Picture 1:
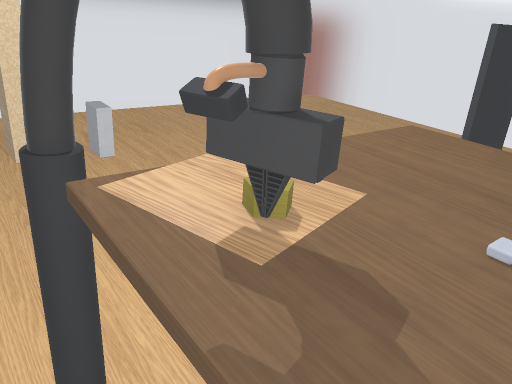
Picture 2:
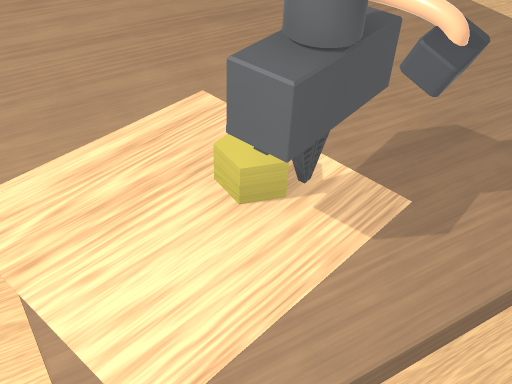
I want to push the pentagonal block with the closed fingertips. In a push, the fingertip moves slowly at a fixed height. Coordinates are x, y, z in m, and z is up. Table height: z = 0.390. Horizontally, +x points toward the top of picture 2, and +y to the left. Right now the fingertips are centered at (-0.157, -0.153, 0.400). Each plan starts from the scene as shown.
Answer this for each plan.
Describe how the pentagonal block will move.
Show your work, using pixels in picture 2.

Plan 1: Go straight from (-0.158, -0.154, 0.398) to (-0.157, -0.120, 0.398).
Center of mass: (254, 163)
Path: (305, 181) to (264, 179)
Looking along the push, its line passes 0.008 m left of the center of mass.
Pushing on the left turns it clockwise.
Answer: It slides, and turns clockwise by about 30° (seen from above).

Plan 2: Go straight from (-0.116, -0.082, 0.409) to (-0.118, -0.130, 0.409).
Center of mass: (254, 163)
Path: (221, 139) to (276, 142)
Looking along the push, its line passes 0.031 m left of the center of mass.
Pushing on the left turns it clockwise.
Answer: It slides, and turns clockwise by about 40° (seen from above).

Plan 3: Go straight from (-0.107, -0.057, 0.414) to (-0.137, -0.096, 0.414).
Center of mass: (254, 163)
Path: (194, 127) to (236, 148)
The line of the push goes through the center of mass.
That leaves almost no lever to turn it.
Answer: It slides along with almost no turn.

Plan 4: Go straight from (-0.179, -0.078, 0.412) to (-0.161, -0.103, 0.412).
Center of mass: (254, 163)
Path: (212, 181) to (245, 168)
Looking along the push, its line passes 0.006 m right of the center of mass.
Pushing on the right turns it counterclockwise.
Answer: It slides, and turns counterclockwise by about 15° (seen from above).

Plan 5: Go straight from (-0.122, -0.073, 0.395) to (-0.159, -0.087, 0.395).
Center of mass: (254, 163)
Path: (211, 156) to (225, 182)
Looking along the push, its line passes 0.026 m right of the center of mass.
Pushing on the right turns it counterclockwise.
Answer: It slides, and turns counterclockwise by about 20° (seen from above).
